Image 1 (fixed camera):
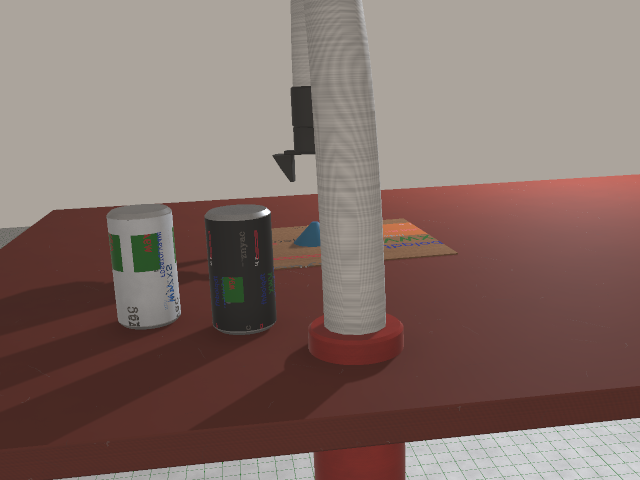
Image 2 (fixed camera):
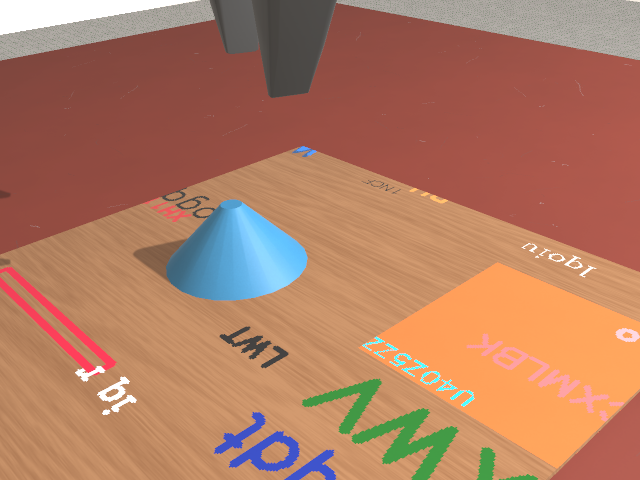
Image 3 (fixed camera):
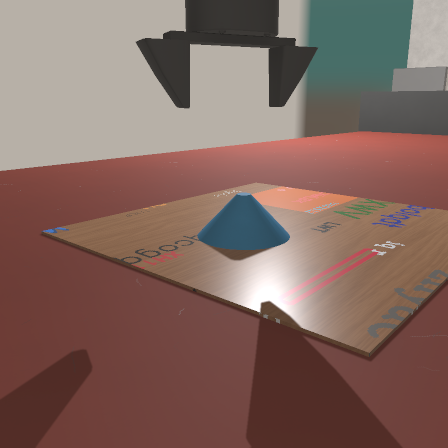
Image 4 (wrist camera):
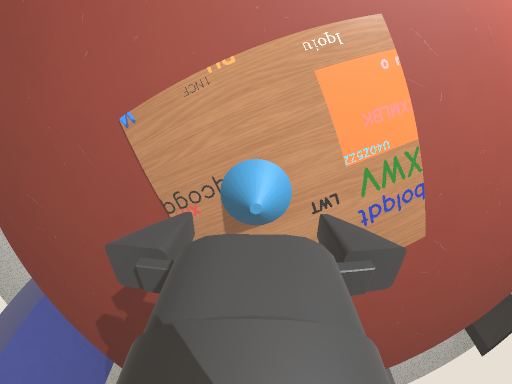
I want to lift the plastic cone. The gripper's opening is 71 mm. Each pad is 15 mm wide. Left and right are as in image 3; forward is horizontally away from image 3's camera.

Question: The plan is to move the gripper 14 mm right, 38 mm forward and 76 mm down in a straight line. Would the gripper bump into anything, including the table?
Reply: No.
